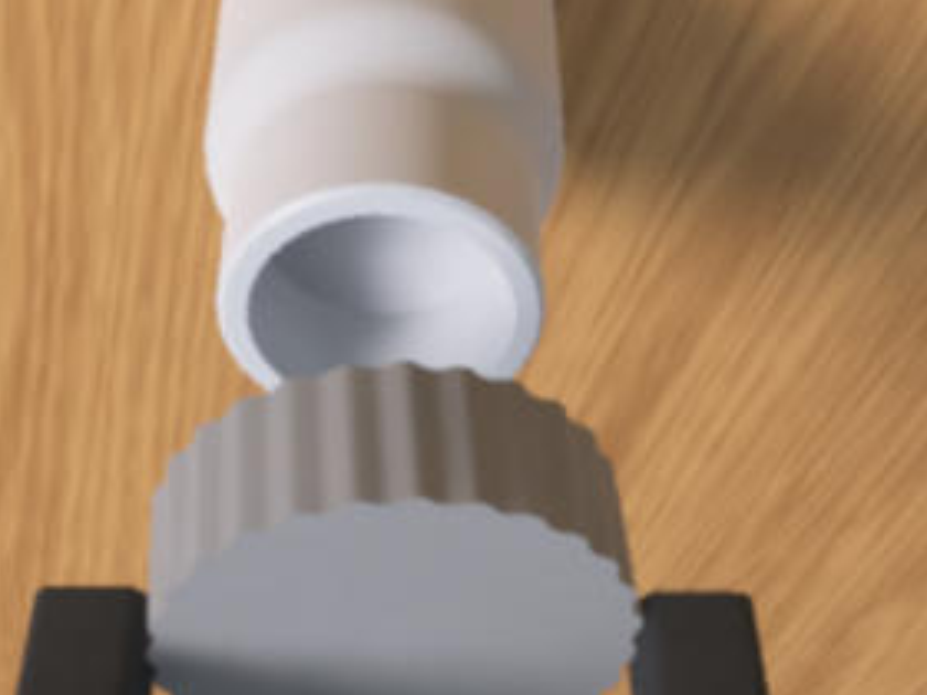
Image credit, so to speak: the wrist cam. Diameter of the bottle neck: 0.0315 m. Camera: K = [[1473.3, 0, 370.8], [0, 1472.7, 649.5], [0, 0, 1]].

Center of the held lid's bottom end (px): x=385, y=526
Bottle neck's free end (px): x=381, y=320
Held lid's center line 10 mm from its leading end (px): x=392, y=627
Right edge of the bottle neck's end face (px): x=538, y=323
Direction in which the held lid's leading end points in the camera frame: [-0.05, -0.84, 0.55]
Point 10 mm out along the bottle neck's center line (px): x=379, y=398
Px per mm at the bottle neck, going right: 10.4
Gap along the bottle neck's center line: 29 mm
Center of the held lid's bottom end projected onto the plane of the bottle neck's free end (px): x=390, y=273
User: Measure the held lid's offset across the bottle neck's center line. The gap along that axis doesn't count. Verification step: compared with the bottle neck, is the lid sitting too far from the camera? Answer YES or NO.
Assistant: NO
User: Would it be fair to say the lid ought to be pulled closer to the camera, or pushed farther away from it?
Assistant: pushed
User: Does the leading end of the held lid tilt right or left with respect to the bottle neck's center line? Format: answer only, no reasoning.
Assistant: Left
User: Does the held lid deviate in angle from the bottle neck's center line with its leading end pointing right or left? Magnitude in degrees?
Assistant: Left, 4°
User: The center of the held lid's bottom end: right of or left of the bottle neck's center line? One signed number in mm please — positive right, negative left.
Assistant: +1
